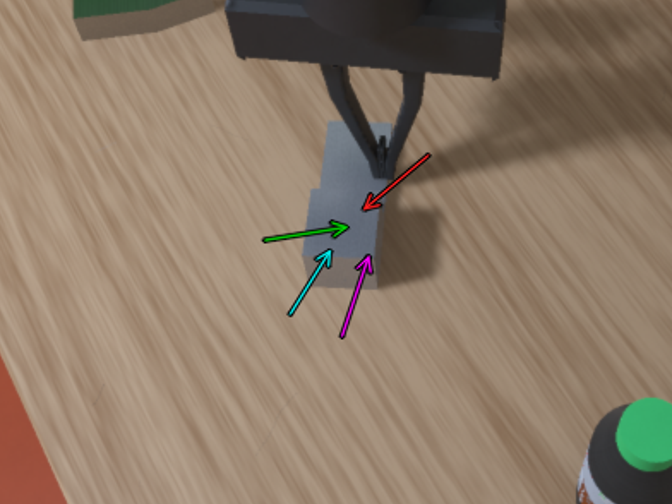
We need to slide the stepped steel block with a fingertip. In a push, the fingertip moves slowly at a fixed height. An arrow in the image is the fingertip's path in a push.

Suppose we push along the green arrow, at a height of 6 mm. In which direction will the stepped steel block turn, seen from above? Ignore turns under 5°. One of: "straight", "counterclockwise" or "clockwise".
straight
